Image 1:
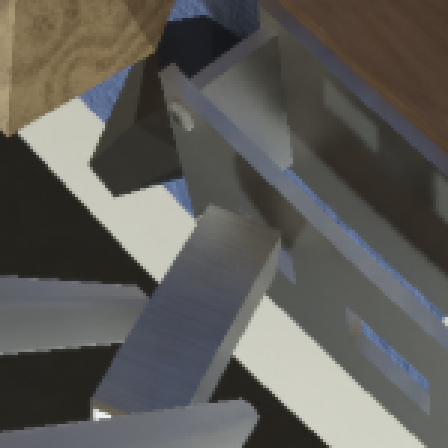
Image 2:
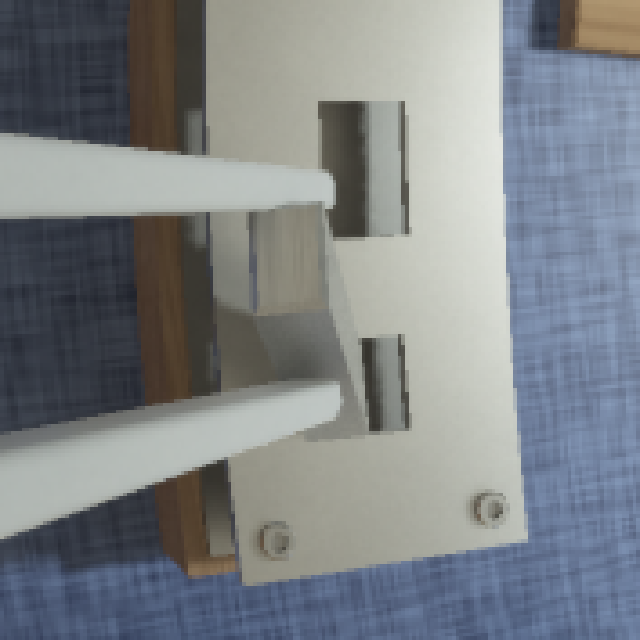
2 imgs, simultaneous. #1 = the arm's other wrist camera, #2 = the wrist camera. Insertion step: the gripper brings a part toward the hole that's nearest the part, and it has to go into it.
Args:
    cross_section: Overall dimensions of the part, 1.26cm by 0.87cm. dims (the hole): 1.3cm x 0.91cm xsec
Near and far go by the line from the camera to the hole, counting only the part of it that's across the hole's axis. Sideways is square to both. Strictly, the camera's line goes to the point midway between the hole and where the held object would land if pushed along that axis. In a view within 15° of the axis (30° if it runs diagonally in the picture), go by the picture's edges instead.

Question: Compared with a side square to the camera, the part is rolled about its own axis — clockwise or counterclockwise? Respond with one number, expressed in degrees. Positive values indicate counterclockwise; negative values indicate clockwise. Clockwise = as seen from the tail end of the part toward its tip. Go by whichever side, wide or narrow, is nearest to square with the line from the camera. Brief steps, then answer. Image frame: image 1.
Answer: Across its tip, its midline runs from (213, 224) to (276, 247)
Square to the camera, that would run from (216, 216) to (273, 254)
So it's rolled about 17° counterclockwise
Answer: 17

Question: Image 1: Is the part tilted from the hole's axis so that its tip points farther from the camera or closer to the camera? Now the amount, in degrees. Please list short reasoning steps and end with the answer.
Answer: If it were straight, the part would be seen about 75° from end-on
It's seen about 44° from end-on
Its tail end leans 75 - 44 = 31° closer to the camera, so its tip points farther from the camera
Answer: Farther, 31°

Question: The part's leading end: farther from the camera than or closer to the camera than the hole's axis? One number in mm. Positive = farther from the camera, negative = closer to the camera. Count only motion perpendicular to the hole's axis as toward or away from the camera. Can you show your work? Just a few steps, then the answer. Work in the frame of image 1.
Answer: Image 1: tip at (244, 235), hole at (268, 246)
Image 2: tip at (334, 395), hole at (376, 385)
Let g be the gap along the axis, d the offset away from image 1's camera, and s the offset downward in image 1
s ≈ -3.6 mm
In image 1 it looks 2.0 mm out along the axis: 0.96 g + 0.27 d = 2.0
In image 2 it looks -5.2 mm out along the axis: 0.33 g + 0.94 d + 0.09 s = -5.2
Solving: g = 3.9 mm, d = -6.6 mm
Answer: -6.6

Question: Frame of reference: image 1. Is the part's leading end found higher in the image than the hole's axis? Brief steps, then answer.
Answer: Tip at (244, 235), hole at (268, 246)
Gap along the axis ≈ 3.8 mm
Pushed straight in, it lands at (262, 221)
Its miss has a component of 22.8 px up in the image
Scale that way ≈ 6.27 px/mm
Offset = 22.8 / 6.27 = 3.6 mm
Answer: Yes
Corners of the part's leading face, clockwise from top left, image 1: (216, 206), (279, 231), (273, 264), (211, 240)
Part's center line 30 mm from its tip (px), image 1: (170, 365)
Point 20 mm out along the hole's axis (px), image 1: (176, 325)
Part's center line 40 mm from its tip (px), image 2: (292, 273)
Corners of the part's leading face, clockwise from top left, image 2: (305, 358), (355, 353), (363, 432), (312, 437)
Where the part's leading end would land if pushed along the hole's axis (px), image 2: (326, 391)

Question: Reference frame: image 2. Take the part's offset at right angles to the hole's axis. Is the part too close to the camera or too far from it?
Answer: Too close

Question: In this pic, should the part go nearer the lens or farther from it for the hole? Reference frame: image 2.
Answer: Farther
